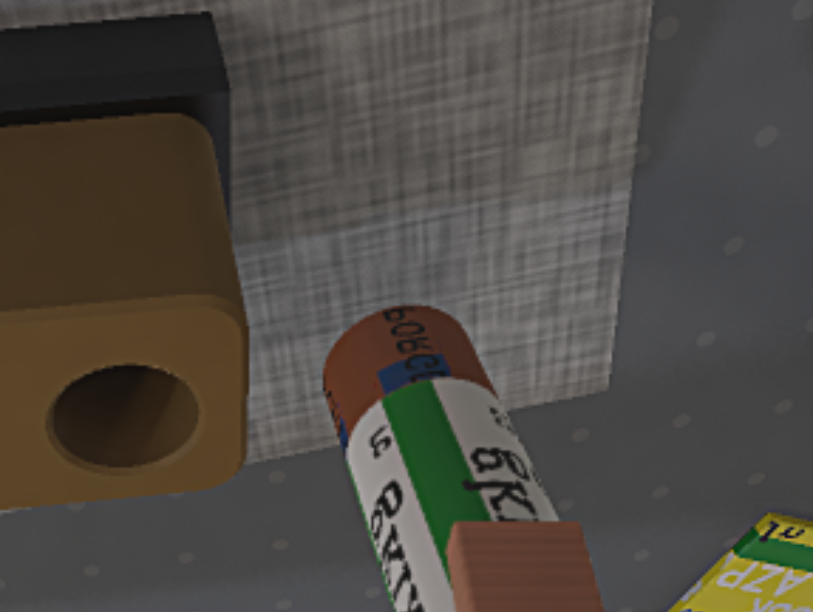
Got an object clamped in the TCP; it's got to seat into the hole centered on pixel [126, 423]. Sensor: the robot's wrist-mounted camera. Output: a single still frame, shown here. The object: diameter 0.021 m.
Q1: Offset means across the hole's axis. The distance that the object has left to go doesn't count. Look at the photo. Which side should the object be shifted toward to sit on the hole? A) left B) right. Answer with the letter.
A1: A
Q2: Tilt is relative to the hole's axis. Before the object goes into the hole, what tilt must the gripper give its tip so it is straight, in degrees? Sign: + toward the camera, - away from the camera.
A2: +9°
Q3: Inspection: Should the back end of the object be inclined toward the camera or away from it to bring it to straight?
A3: The back end should be inclined 9° away from the camera.
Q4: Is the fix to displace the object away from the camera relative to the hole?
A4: Yes
